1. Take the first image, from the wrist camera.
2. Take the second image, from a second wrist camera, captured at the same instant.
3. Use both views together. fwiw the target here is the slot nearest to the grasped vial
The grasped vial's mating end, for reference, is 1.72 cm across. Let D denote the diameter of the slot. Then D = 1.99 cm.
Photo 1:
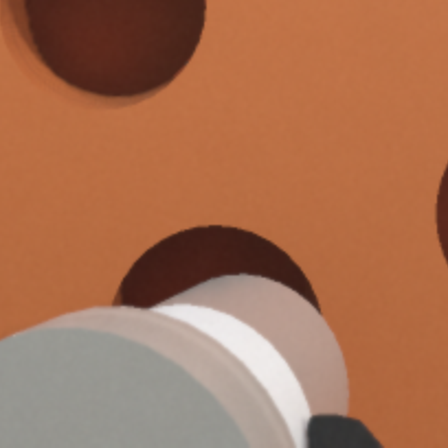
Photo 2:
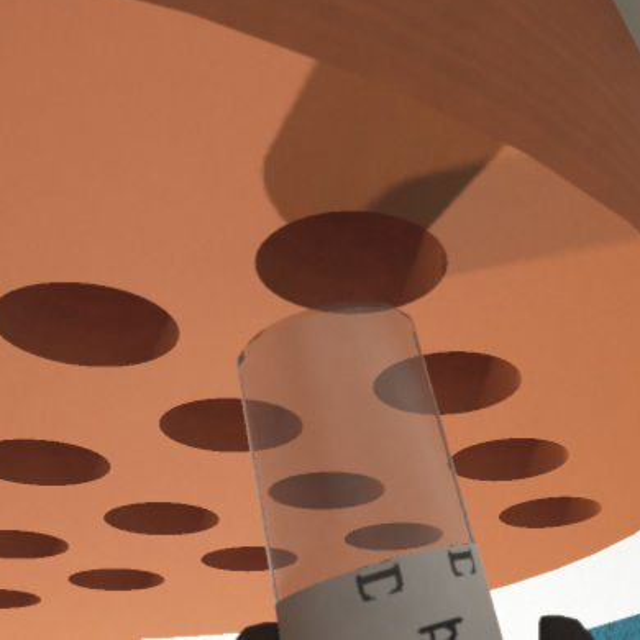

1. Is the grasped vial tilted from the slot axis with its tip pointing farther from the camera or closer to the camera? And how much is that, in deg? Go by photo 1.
farther, 8°
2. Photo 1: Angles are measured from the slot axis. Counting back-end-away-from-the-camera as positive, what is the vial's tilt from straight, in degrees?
-8 degrees
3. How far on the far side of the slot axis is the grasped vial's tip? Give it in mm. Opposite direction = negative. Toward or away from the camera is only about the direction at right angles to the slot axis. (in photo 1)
+1.4
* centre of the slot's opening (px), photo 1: [215, 337]
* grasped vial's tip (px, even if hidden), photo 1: [246, 382]
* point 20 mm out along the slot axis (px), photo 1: [218, 415]
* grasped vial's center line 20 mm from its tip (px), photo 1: [190, 440]
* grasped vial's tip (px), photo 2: [325, 338]
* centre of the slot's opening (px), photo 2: [352, 267]
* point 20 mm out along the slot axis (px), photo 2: [350, 457]
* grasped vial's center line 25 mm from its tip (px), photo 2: [387, 619]
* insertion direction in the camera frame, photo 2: [-0.06, -0.79, 0.61]
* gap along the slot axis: 8.7 mm
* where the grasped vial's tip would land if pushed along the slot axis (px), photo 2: [327, 261]
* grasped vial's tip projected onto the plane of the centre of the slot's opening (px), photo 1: [242, 351]
